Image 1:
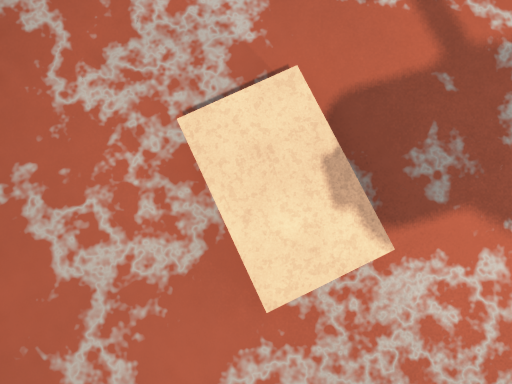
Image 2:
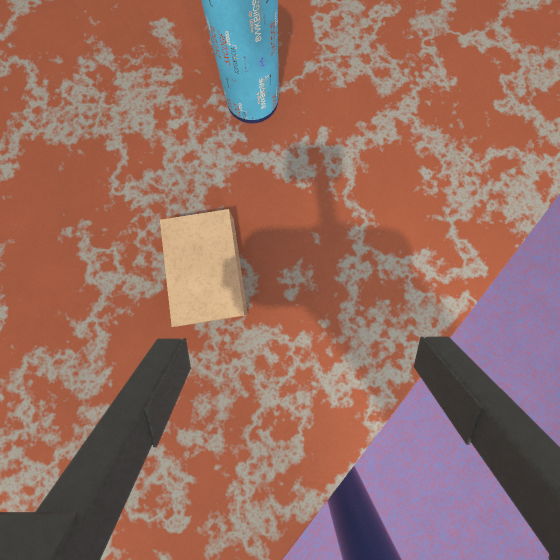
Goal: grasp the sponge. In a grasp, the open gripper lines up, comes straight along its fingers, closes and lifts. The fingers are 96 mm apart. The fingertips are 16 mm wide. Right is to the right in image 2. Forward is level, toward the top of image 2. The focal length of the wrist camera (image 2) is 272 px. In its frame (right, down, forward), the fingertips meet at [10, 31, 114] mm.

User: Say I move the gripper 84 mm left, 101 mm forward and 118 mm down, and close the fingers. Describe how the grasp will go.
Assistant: It's held firmly, and lifts cleanly.

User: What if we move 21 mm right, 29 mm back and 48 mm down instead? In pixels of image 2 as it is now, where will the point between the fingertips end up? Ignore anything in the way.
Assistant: [332, 391]

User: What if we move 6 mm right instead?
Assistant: [316, 352]

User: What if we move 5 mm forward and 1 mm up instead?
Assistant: [302, 339]

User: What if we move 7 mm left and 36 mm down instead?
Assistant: [283, 343]
